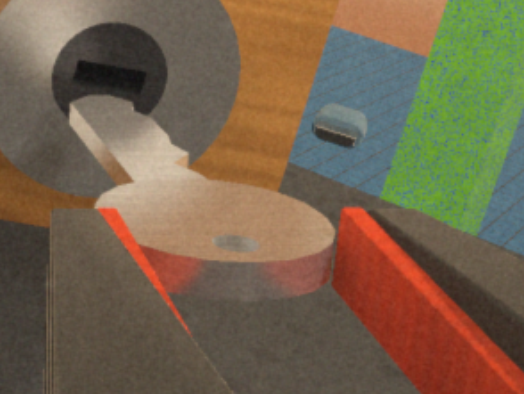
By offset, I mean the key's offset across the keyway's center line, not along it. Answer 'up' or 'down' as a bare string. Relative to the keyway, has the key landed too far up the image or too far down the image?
down
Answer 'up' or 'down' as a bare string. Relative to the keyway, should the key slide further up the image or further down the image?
up
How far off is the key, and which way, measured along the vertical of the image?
2.3 mm toward the bottom
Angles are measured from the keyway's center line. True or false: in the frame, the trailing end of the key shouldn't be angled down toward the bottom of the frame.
False
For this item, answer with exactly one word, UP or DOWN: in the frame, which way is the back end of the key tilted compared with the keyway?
UP
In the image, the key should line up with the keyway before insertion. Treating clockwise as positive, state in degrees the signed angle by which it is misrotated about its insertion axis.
-11°
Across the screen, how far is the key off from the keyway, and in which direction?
2.1 mm to the left
